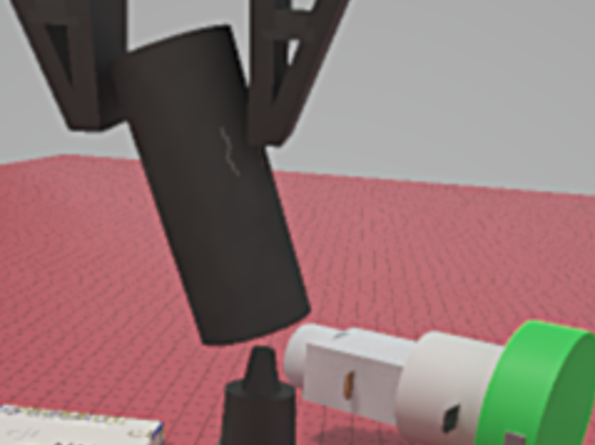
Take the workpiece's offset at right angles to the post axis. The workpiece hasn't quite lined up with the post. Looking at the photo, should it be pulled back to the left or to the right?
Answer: It should be pulled back to the right.

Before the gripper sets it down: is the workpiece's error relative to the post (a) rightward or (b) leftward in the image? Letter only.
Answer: b

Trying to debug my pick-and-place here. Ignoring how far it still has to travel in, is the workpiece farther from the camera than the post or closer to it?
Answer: Closer

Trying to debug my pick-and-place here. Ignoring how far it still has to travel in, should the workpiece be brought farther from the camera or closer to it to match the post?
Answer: Farther

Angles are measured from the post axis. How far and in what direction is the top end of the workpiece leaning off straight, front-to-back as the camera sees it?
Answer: 2° away from the camera

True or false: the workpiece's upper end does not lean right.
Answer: true

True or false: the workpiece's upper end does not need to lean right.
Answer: false
